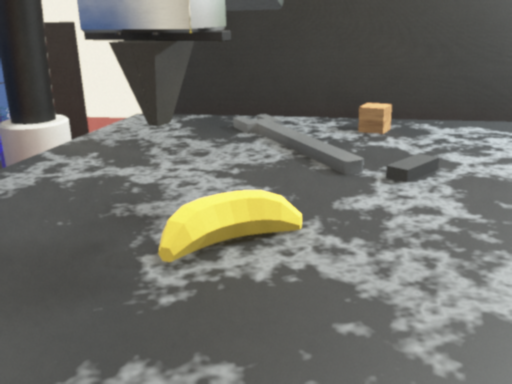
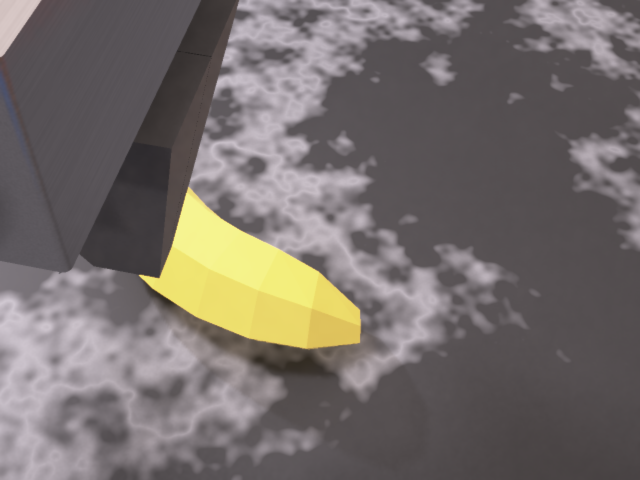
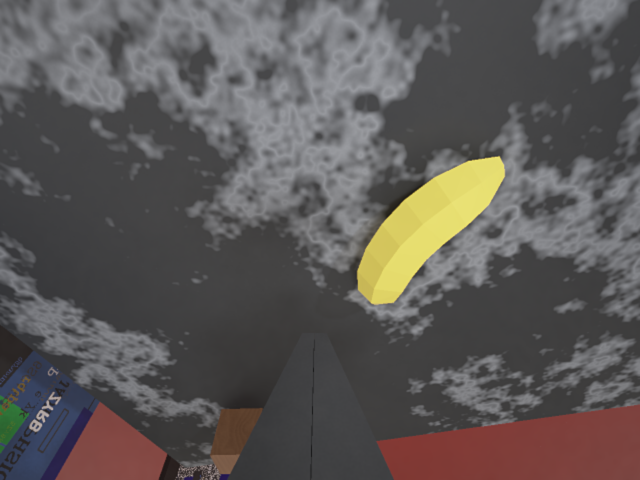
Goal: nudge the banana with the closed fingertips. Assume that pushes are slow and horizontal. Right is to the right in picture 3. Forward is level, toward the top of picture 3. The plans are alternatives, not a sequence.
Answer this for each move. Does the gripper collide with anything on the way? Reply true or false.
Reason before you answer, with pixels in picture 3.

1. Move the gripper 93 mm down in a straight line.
Path of the gripper's tip: (314, 343) to (316, 221)
Height above the table: 79 mm to -13 mm
After 81 mm, a finger hits the table at (322, 240).
Answer: true

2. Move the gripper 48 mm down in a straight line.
Path of the gripper's tip: (314, 343) to (315, 266)
Height above the table: 79 mm to 31 mm
Nothing is in the way.
Answer: false

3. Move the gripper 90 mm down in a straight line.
Path of the gripper's tip: (314, 343) to (316, 223)
Height above the table: 79 mm to -10 mm
After 81 mm, a finger hits the table at (322, 240).
Answer: true
